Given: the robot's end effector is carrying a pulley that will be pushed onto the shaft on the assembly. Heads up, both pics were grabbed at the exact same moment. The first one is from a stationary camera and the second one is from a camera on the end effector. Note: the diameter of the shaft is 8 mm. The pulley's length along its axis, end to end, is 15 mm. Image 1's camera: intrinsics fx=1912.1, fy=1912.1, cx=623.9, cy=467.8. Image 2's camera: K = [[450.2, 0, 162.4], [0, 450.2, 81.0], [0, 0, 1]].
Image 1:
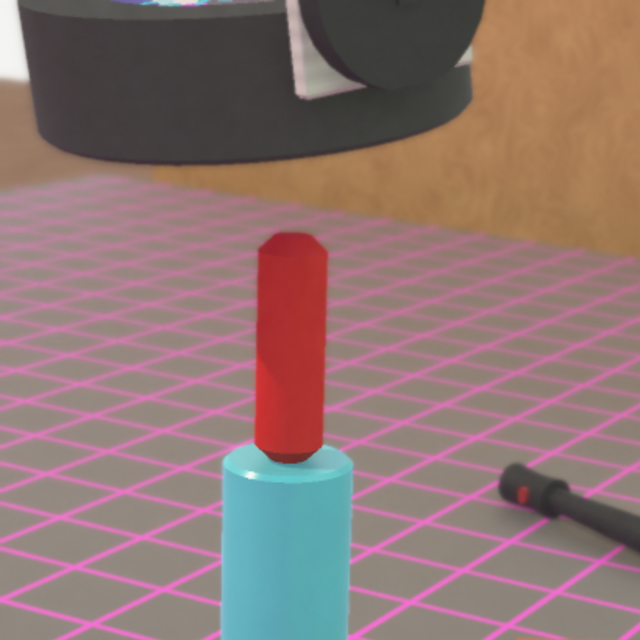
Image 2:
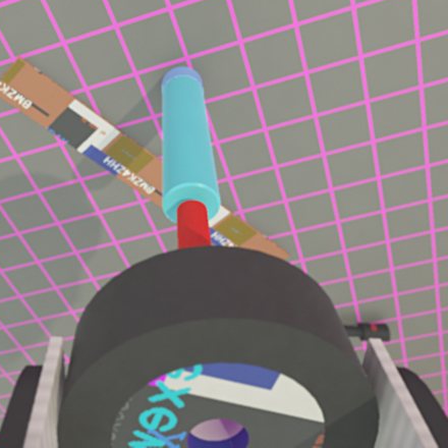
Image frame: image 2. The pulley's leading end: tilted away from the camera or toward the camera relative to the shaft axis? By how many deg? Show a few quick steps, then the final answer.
Leading end at (207, 350)
10 mm back along its center line: (214, 408)
If it were straight, that would be at (212, 413)
The difference has a component of 4.9 px toward the camera
At about 3.36 px/mm, that's 4.9 / 3.36 = 1.5 mm
Its back end leans asin(1.5 / 10) = 9° that way, so its leading end points away from the camera
=> away, 9 degrees

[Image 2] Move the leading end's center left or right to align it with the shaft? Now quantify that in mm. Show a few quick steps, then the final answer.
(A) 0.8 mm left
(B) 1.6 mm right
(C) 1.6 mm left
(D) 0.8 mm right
Leading end at (207, 350), shaft at (198, 298)
Gap along the axis ≈ 13.7 mm
Pushed straight on, it lands at (201, 283)
Its miss has a component of 4.0 px right
Scale that way ≈ 4.84 px/mm
Offset = 4.0 / 4.84 = 0.8 mm
=> A

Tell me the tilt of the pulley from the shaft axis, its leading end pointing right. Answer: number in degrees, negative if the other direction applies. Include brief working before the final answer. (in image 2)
Leading end at (207, 350)
10 mm back along its center line: (214, 408)
If it were straight, that would be at (212, 413)
The difference has a component of 1.9 px right
At about 6.36 px/mm, that's 1.9 / 6.36 = 0.3 mm
Its back end leans asin(0.3 / 10) = 2° that way, so its leading end points left
=> -2

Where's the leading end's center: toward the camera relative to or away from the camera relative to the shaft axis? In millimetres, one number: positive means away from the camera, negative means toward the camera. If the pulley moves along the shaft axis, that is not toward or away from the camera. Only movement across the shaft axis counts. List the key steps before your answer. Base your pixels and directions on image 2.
Image 2: leading end at (207, 350), shaft at (198, 298)
Image 1: leading end at (259, 115), shaft at (293, 235)
Let g be the gap along the axis, d the offset away from image 2's camera, and s the offset to the right in image 2
s ≈ 0.8 mm
In image 2 it looks 8.4 mm out along the axis: 0.81 g + 0.58 d = 8.4
In image 1 it looks -4.0 mm across the axis (right is positive): 0.73 d - 0.69 s = -4.0
Solving: g = 13.8 mm, d = -4.7 mm
=> -4.7

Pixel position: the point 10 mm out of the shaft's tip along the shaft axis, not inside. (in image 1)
(295, 147)

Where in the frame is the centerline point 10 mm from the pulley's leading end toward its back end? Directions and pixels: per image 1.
(249, 24)

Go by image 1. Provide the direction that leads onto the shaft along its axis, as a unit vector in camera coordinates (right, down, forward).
[-0.07, 0.95, 0.30]

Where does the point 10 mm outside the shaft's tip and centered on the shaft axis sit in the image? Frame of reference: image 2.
(202, 345)

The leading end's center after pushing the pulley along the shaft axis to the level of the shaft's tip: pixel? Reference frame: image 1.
(257, 238)

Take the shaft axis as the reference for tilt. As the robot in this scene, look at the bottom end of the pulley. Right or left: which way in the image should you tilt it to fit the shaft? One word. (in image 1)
left

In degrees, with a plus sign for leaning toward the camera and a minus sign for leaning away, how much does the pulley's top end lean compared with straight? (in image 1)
+4°

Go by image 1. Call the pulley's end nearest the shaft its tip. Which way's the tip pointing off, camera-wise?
Away from the camera.
